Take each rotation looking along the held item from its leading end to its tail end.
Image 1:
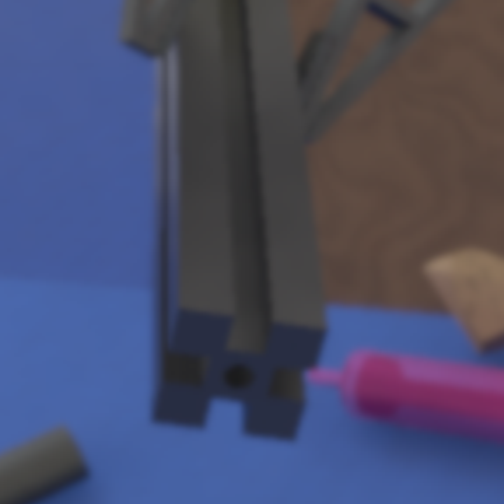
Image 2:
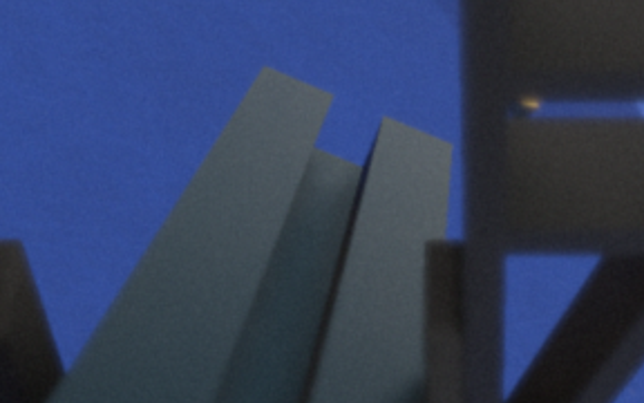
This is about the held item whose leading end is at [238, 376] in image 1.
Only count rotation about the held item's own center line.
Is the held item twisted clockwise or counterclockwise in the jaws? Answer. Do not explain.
counterclockwise
